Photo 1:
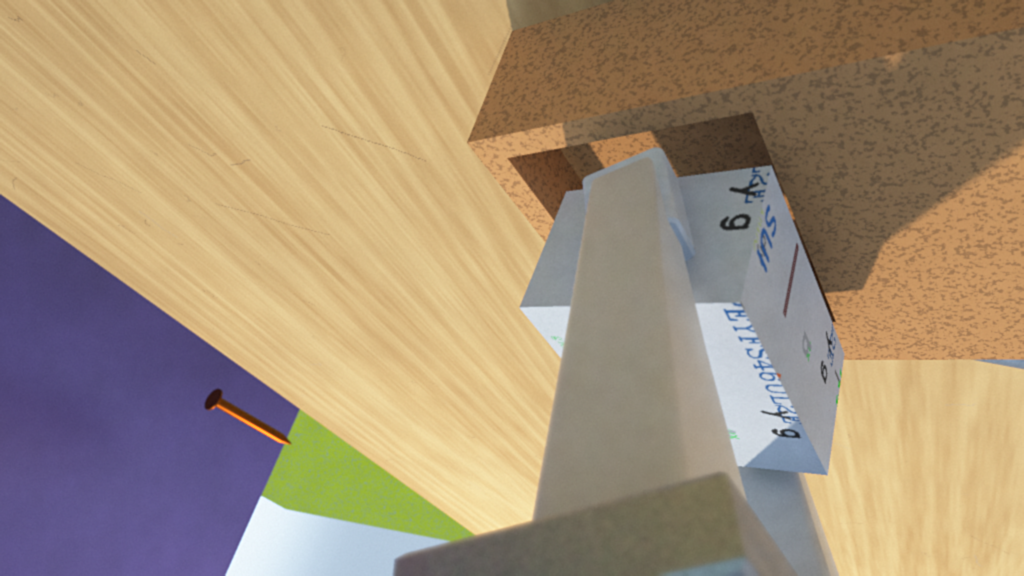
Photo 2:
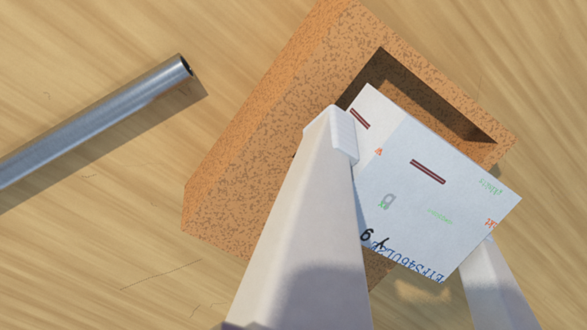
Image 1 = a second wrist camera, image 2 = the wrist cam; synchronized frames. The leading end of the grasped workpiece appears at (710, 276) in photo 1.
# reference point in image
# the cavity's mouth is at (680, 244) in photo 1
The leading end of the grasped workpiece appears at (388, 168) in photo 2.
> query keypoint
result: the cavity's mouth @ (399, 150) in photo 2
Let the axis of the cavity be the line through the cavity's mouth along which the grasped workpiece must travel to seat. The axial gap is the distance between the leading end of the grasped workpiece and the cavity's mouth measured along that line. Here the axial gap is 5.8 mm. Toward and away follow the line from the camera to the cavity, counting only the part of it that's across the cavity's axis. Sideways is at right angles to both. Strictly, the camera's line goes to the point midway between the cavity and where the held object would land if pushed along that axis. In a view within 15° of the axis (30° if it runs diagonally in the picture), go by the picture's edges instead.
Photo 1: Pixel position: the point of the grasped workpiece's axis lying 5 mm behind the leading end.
(705, 298)
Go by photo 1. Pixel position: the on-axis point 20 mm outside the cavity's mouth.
(661, 336)
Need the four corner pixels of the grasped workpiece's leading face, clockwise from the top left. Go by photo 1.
(566, 191), (771, 165), (844, 353), (670, 350)
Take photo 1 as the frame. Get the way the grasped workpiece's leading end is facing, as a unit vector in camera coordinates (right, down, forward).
[0.33, -0.80, 0.50]
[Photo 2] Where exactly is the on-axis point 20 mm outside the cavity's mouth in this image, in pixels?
(424, 180)
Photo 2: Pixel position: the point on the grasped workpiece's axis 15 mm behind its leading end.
(409, 191)
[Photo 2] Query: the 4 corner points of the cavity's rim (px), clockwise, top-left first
(380, 45), (498, 143), (414, 231), (291, 157)
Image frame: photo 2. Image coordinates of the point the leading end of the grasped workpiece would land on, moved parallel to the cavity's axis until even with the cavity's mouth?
(382, 159)
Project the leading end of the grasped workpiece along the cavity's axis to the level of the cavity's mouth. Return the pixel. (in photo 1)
(715, 250)
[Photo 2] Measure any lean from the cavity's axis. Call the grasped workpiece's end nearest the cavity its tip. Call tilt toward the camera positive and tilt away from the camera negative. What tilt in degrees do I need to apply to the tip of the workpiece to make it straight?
-3°
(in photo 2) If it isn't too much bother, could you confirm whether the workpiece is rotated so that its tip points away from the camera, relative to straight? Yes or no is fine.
No
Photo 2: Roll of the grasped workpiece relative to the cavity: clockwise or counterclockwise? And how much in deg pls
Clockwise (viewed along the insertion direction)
1 deg counterclockwise
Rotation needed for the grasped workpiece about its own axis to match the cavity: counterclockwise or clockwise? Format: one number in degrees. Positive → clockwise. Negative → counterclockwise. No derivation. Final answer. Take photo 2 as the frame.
1
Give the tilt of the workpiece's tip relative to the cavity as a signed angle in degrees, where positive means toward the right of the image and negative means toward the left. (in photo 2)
-3°
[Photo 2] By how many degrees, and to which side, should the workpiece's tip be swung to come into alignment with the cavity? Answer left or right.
3 degrees, right
